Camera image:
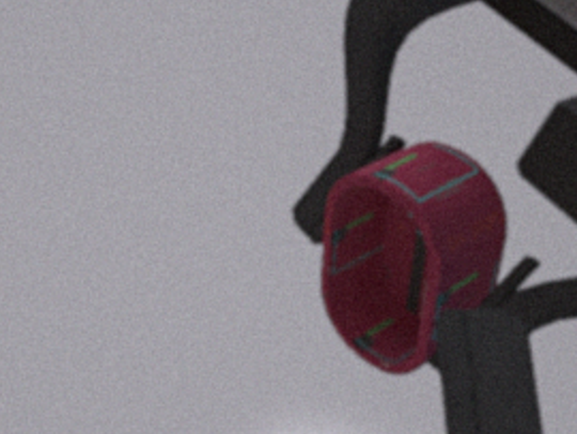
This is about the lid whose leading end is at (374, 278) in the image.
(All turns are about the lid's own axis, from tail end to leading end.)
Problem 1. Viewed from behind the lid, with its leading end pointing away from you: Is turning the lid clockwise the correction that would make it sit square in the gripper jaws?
no
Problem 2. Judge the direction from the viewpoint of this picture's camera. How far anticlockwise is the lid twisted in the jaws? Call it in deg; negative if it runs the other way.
17
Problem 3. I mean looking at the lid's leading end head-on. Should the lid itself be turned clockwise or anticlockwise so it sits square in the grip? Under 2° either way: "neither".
clockwise
